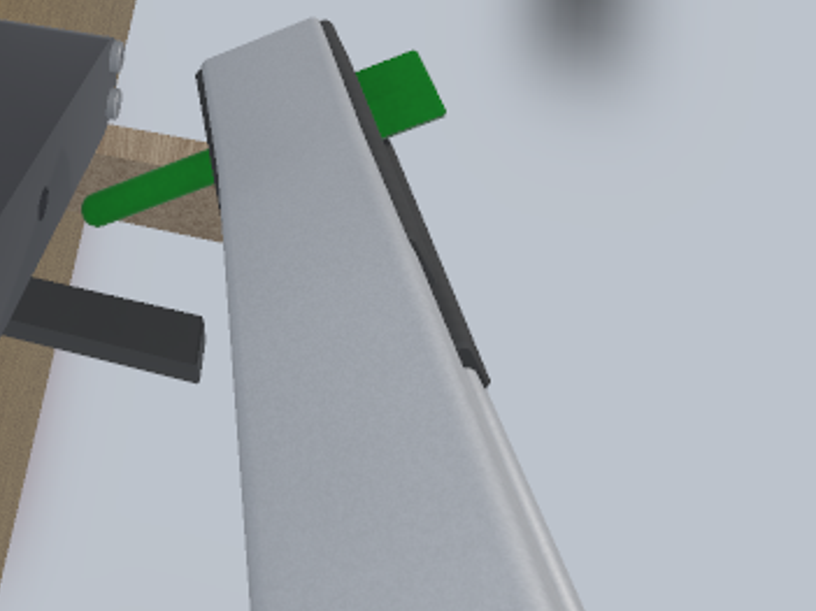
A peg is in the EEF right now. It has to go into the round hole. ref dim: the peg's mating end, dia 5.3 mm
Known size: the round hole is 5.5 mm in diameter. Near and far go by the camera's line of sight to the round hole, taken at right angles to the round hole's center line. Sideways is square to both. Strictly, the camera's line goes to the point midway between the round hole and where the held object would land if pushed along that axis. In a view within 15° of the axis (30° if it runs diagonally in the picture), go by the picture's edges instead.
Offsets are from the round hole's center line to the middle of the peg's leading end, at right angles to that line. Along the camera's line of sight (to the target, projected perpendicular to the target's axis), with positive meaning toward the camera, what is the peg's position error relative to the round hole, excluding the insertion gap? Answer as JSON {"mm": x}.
{"mm": -3.5}
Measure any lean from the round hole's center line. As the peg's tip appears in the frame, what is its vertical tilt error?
Tip tilted down
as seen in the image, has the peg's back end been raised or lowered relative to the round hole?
it's been raised.
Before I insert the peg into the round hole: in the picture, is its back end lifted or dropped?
Lifted
